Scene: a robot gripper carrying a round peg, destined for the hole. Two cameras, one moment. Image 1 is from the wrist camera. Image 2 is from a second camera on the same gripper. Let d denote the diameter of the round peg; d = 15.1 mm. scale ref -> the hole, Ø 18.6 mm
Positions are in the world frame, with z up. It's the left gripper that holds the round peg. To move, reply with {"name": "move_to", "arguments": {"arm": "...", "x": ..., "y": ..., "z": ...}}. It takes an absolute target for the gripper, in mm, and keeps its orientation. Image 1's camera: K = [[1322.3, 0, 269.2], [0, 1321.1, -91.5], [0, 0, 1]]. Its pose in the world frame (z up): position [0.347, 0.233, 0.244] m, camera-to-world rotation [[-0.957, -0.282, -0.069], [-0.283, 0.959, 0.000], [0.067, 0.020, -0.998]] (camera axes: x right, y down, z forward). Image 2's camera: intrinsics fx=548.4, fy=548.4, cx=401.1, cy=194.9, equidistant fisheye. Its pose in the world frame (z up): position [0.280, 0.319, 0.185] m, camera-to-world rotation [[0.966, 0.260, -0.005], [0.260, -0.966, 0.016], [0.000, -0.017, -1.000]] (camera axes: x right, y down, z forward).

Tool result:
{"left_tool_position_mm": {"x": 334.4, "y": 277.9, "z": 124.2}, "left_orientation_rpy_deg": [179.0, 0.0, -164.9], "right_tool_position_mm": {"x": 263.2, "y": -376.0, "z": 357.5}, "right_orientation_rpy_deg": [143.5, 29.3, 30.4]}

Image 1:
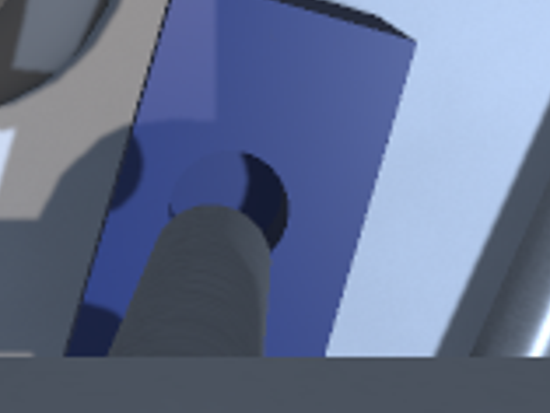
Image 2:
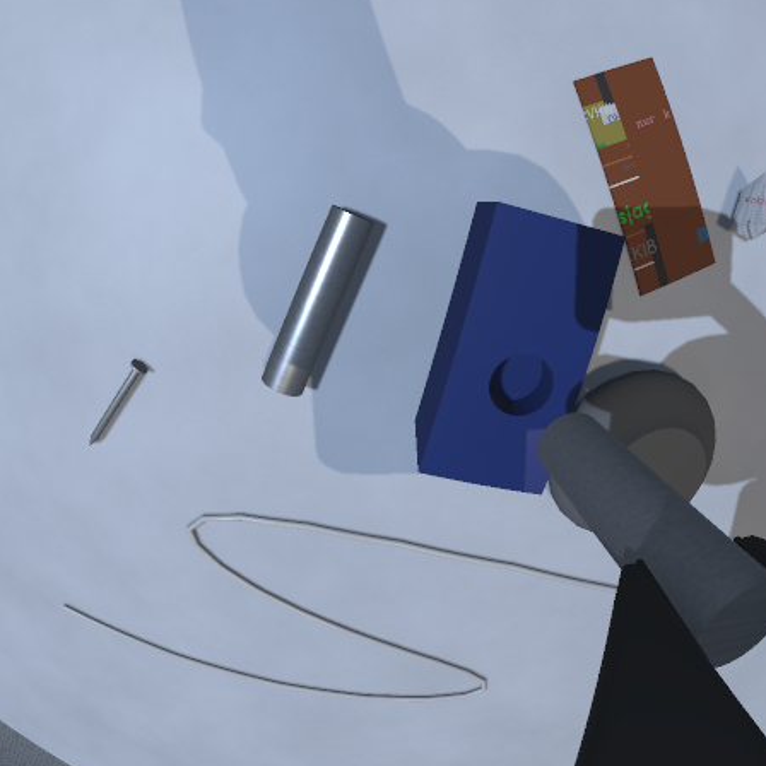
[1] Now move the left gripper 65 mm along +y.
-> {"name": "move_to", "arguments": {"arm": "left", "x": 334.4, "y": 342.9, "z": 124.2}}
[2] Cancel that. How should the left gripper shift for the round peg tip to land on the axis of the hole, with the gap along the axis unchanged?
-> {"name": "move_to", "arguments": {"arm": "left", "x": 330.4, "y": 279.0, "z": 124.2}}
